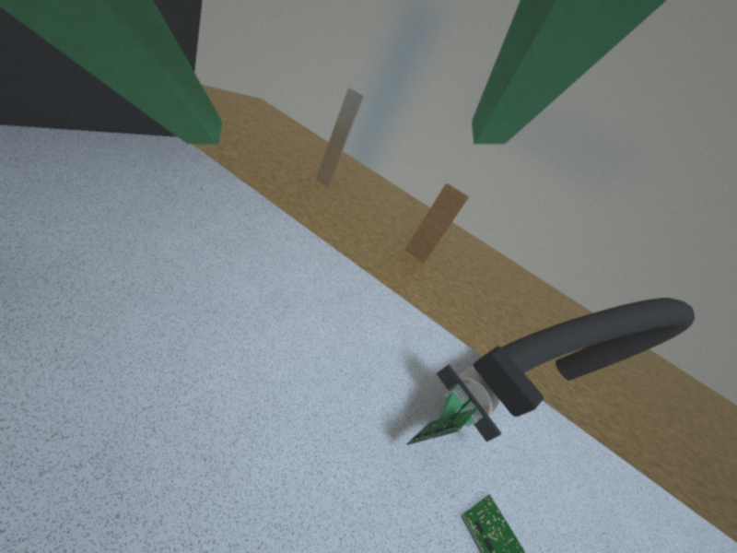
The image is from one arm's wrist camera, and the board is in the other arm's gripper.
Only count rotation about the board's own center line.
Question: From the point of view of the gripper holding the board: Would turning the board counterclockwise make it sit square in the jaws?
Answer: No

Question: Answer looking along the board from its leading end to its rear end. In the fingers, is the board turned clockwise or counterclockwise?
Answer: Clockwise

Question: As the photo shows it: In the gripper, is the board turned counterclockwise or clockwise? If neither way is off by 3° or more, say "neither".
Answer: Clockwise
